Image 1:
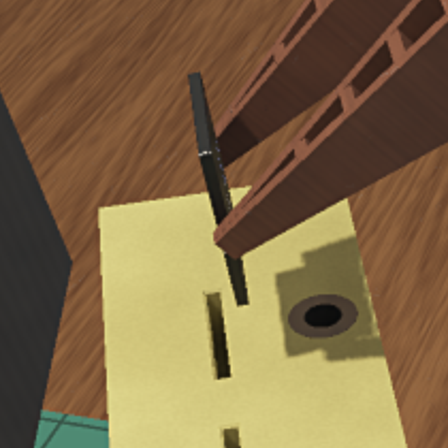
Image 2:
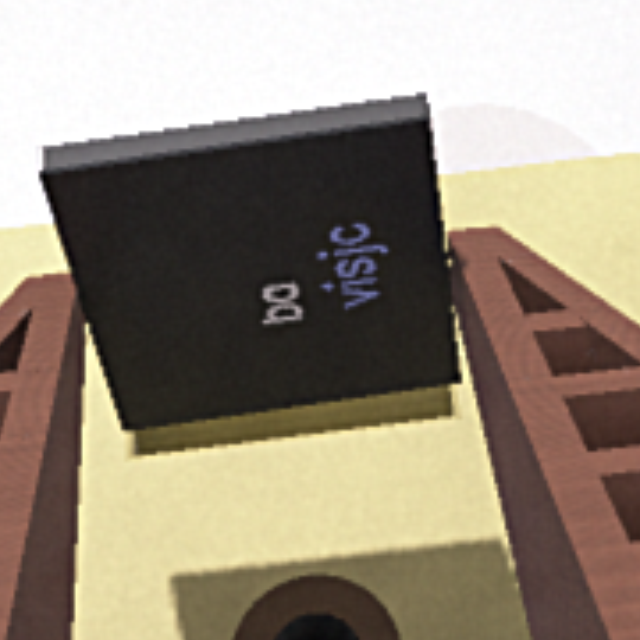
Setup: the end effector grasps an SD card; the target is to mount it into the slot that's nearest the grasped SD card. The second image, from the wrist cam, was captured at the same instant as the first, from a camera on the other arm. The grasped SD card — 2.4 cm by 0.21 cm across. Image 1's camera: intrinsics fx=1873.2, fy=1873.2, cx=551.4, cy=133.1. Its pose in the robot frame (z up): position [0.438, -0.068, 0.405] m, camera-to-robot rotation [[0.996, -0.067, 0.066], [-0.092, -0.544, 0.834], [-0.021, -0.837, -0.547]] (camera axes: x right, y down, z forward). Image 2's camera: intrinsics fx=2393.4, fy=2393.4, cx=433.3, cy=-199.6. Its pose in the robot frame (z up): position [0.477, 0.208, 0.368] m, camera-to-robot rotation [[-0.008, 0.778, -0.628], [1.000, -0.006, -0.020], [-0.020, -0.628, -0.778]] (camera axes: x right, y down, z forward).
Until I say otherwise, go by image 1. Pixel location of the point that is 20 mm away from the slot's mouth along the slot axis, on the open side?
(204, 240)
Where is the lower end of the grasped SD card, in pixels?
(236, 262)
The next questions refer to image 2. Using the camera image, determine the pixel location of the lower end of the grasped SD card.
(292, 395)
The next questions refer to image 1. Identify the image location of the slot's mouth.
(218, 332)
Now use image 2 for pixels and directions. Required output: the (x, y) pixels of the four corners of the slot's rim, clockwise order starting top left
(131, 422), (449, 382), (454, 413), (133, 454)
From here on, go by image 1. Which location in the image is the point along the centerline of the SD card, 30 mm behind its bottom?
(201, 121)
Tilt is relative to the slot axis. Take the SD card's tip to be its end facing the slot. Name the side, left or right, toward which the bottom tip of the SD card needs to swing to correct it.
left
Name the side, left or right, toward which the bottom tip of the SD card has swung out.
right
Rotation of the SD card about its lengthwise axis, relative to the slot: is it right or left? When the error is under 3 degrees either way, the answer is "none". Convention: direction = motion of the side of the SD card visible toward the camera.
none
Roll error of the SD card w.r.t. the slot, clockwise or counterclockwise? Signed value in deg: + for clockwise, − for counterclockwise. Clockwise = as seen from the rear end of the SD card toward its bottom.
0.0
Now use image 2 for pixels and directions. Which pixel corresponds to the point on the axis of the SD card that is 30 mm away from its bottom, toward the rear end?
(237, 150)
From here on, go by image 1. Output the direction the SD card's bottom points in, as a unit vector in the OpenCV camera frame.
[0.09, 0.80, 0.59]
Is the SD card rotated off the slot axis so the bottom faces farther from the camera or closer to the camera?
Farther
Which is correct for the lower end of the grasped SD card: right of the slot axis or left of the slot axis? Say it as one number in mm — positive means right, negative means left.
5
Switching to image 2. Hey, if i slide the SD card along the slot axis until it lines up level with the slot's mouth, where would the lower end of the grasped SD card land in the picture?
(304, 478)
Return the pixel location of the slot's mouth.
(292, 418)
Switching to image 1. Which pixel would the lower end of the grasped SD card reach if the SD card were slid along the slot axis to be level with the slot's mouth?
(245, 326)
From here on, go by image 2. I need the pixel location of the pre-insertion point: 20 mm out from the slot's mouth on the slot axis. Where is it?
(274, 295)
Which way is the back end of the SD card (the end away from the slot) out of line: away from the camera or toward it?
Away from the camera
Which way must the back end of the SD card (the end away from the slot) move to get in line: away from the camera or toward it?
Toward it
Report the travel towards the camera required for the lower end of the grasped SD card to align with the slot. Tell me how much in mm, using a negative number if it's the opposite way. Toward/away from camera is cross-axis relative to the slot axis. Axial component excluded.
-5
